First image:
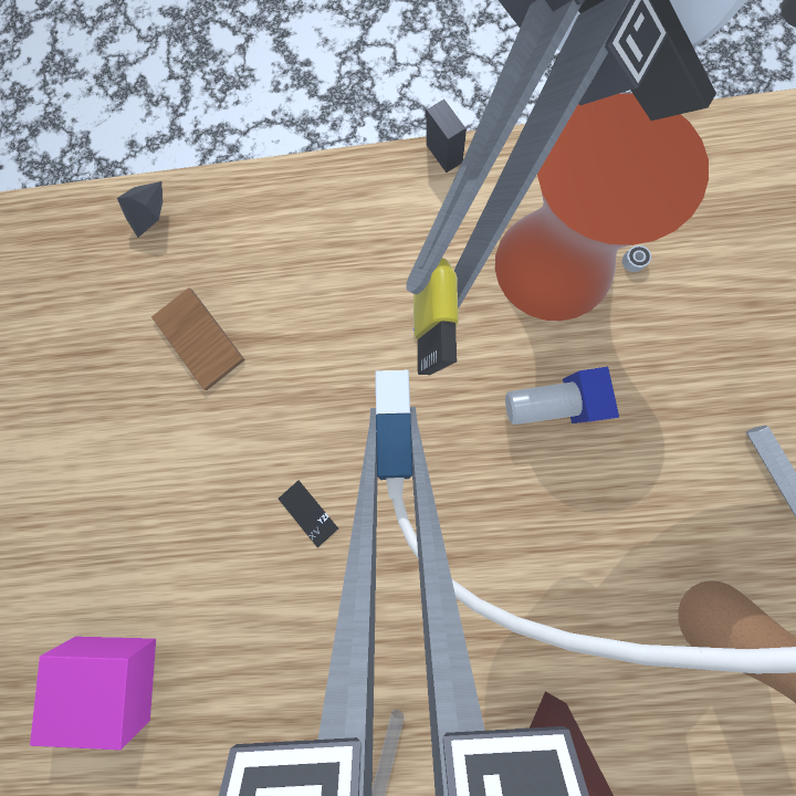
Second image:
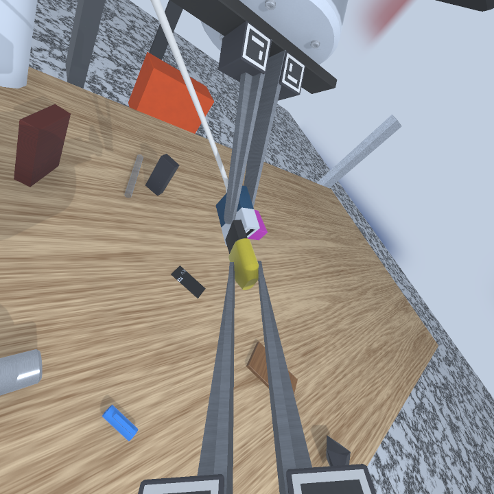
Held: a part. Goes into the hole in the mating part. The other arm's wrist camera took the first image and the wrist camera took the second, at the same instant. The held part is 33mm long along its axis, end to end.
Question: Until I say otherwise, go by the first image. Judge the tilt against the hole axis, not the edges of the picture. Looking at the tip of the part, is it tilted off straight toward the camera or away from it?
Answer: Away

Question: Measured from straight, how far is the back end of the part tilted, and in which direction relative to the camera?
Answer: 5°, toward the camera

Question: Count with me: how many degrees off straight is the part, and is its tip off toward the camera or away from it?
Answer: 5 degrees, away from the camera.

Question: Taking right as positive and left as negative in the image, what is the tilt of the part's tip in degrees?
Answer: -2°

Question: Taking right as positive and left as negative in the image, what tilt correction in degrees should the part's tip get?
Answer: 2°

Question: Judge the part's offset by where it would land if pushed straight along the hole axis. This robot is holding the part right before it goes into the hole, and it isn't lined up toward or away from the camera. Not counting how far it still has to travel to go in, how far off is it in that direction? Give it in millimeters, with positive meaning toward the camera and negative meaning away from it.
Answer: +9 mm

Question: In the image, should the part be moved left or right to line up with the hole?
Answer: Left

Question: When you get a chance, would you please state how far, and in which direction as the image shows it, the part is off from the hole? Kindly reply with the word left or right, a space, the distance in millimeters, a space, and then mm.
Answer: right 14 mm
